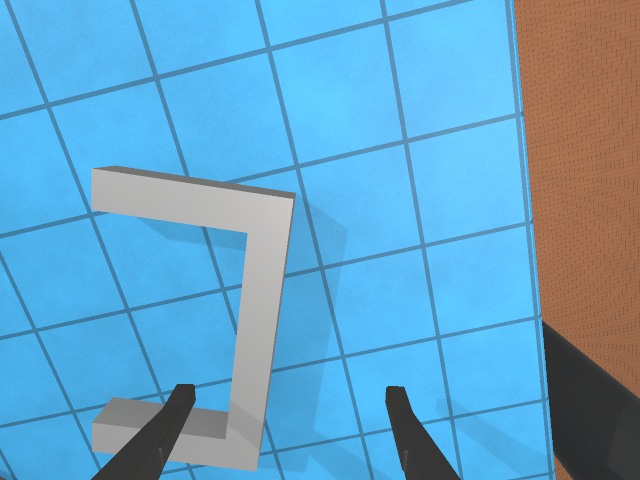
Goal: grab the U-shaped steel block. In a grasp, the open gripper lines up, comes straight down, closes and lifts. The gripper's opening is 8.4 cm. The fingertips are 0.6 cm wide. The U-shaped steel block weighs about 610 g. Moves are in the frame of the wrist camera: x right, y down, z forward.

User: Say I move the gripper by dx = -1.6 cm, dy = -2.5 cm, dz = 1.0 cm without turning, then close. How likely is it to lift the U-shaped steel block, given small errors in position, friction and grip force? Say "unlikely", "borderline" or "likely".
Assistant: likely

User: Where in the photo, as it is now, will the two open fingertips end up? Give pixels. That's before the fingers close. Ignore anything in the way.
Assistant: (169, 330) and (348, 332)

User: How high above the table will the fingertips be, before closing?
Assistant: 0.7 cm

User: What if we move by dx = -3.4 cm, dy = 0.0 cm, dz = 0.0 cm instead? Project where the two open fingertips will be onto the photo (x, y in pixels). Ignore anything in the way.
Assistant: (118, 392) and (308, 394)

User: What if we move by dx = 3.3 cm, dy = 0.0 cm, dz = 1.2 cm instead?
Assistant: (273, 382) and (450, 384)

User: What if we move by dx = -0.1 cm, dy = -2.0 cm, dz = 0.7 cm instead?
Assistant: (199, 342) and (381, 344)

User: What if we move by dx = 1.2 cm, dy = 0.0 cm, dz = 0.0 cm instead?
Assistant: (223, 392) and (413, 394)

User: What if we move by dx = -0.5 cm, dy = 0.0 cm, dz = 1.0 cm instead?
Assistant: (192, 383) and (370, 385)

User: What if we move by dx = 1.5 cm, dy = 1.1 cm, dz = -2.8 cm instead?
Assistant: (211, 453) and (439, 455)

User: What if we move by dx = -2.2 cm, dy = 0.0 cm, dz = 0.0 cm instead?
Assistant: (147, 392) and (336, 394)
